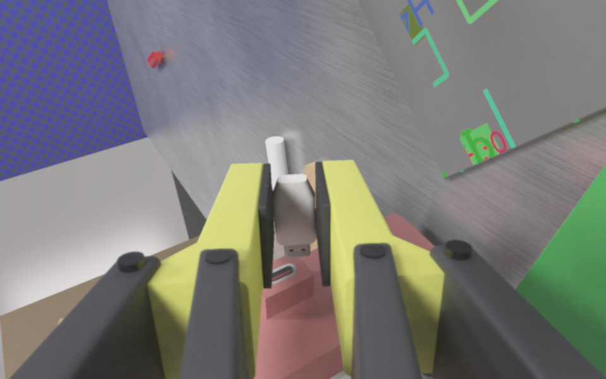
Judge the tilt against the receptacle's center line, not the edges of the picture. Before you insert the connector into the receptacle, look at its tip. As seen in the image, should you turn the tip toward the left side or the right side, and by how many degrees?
The left side, 3 degrees
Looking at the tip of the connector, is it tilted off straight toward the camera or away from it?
Toward
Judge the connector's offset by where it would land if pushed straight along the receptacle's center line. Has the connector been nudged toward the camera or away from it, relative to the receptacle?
Away from it
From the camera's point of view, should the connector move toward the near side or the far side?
Toward the near side.
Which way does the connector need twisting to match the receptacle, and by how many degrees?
Counterclockwise, 30°
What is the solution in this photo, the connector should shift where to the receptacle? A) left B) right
A
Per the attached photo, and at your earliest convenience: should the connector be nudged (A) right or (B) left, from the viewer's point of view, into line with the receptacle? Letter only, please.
B
